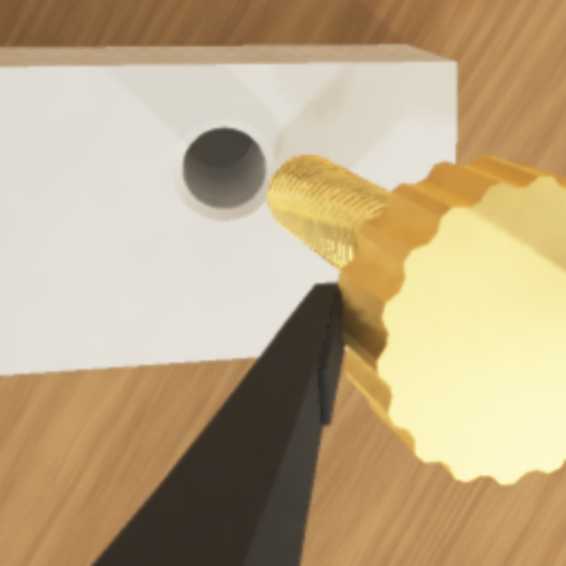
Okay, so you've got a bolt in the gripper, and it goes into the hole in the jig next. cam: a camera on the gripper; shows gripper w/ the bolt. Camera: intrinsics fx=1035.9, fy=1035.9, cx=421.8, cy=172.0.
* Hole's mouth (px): (224, 170)
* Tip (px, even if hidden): (304, 193)
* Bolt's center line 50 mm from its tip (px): (409, 259)
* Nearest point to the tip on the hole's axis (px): (227, 182)

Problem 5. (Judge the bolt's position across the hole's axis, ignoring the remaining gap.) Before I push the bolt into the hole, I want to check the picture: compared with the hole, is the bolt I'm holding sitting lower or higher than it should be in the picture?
lower

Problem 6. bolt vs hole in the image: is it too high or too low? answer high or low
low
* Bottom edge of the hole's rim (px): (226, 211)
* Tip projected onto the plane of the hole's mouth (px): (298, 180)
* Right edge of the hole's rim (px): (267, 168)
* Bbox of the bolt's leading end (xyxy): [268, 156, 340, 229]
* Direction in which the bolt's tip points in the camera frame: [-0.42, -0.18, 0.89]

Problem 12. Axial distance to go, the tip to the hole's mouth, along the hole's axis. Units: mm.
Unclear from nearly end-on: about 0 to 22 mm. A side view would settle it.
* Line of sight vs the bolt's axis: 21.8 degrees
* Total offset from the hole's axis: 14.9 mm
